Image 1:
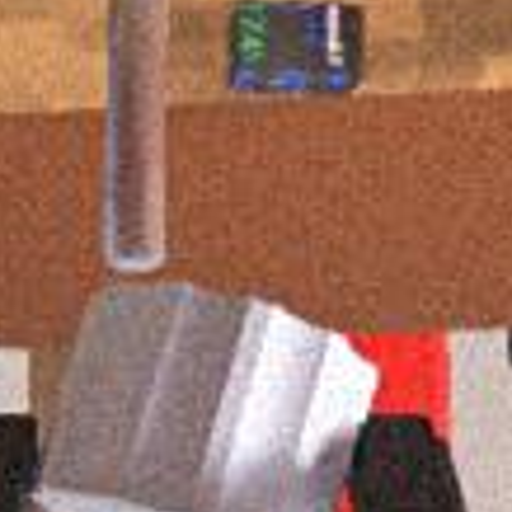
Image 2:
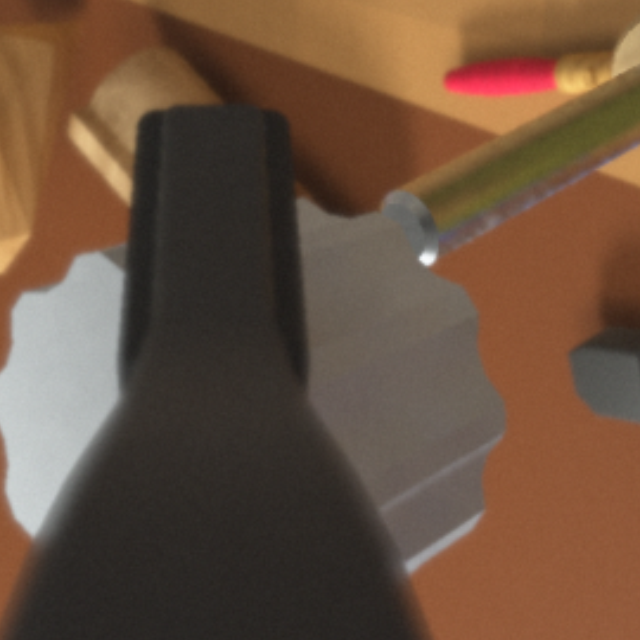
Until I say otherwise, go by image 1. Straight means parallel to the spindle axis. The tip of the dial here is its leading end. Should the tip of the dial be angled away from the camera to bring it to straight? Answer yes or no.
no

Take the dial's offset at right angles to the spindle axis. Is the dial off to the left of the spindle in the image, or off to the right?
It's off to the right.

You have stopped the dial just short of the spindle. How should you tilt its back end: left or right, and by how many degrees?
Right, 16.7°

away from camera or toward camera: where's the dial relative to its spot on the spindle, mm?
toward camera, 2.0 mm

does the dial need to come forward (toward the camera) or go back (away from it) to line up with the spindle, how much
back, 2.0 mm

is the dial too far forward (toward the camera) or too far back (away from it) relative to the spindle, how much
too far forward, 2.0 mm
